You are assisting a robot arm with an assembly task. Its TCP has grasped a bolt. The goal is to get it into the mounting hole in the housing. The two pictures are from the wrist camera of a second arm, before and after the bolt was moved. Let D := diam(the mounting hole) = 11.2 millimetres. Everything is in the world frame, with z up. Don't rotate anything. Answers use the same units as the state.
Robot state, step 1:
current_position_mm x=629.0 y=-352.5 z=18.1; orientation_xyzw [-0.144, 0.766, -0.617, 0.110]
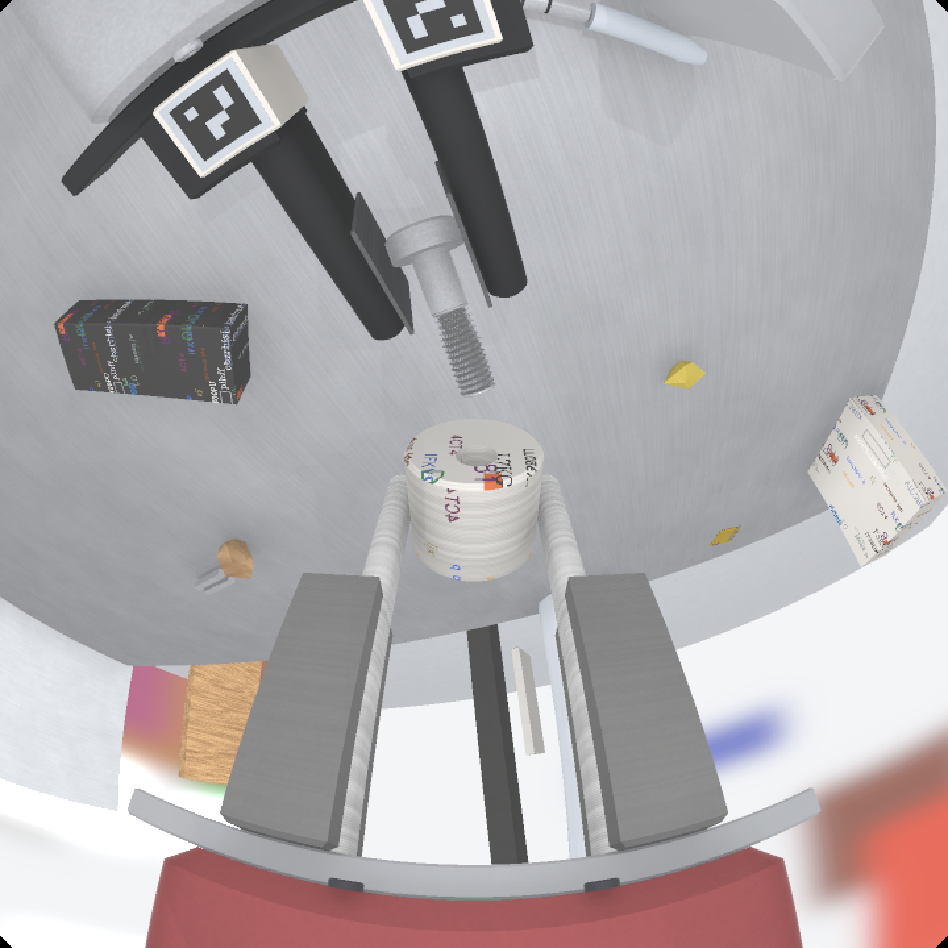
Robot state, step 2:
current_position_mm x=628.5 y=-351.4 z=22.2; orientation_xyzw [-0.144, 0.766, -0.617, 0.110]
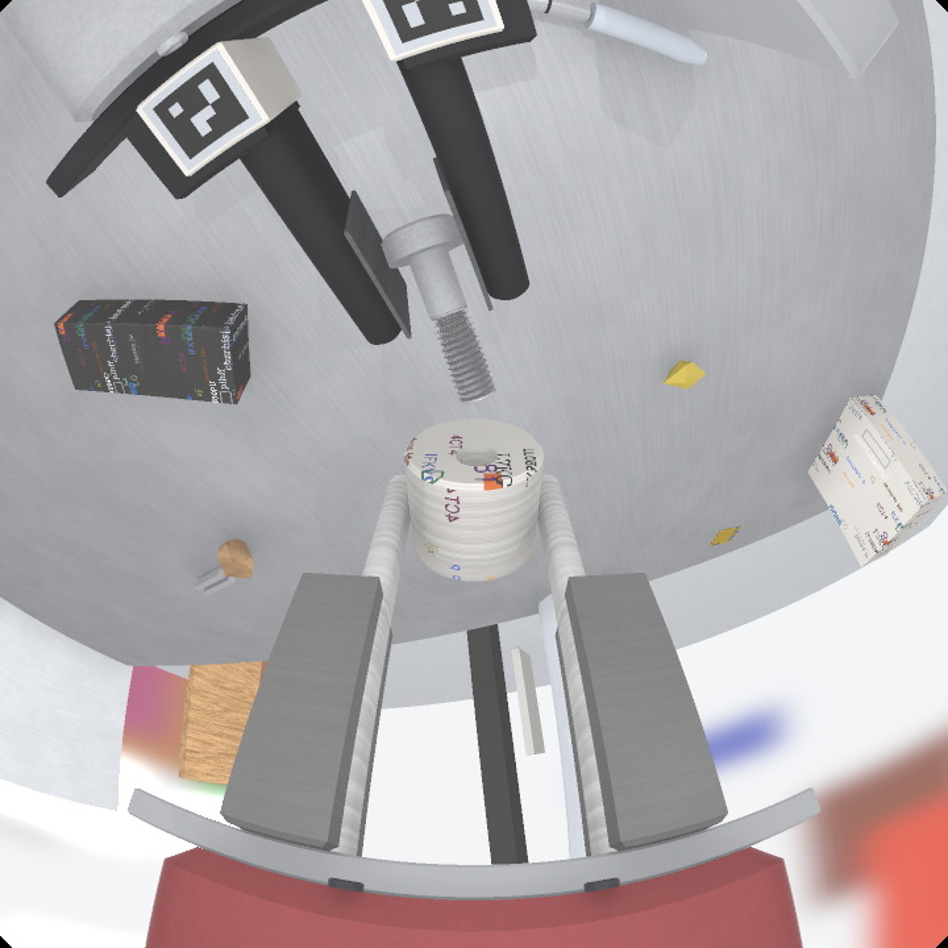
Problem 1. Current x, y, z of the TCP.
x=628.5 y=-351.4 z=22.2
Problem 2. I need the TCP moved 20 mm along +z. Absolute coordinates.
x=628.5 y=-351.4 z=42.2
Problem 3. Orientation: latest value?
[-0.144, 0.766, -0.617, 0.110]
